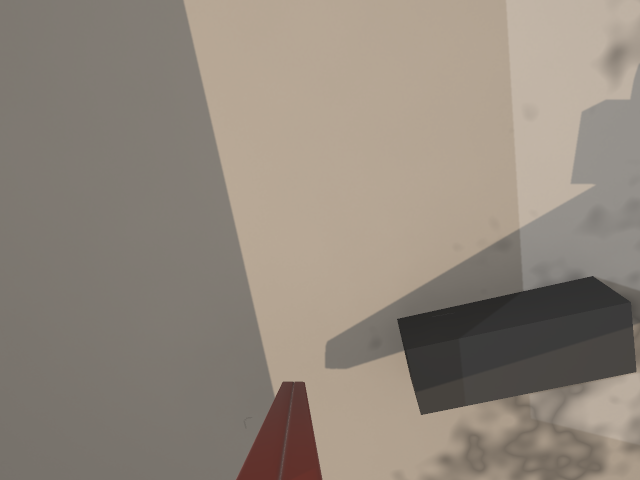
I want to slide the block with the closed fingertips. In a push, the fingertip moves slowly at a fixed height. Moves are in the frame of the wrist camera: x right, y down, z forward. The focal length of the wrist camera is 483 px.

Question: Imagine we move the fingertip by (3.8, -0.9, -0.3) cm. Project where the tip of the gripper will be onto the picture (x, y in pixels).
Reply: (423, 366)

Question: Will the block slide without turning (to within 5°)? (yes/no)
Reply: yes

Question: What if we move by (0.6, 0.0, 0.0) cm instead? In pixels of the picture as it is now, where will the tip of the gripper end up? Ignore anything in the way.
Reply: (315, 392)

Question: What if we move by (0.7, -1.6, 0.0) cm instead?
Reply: (318, 338)
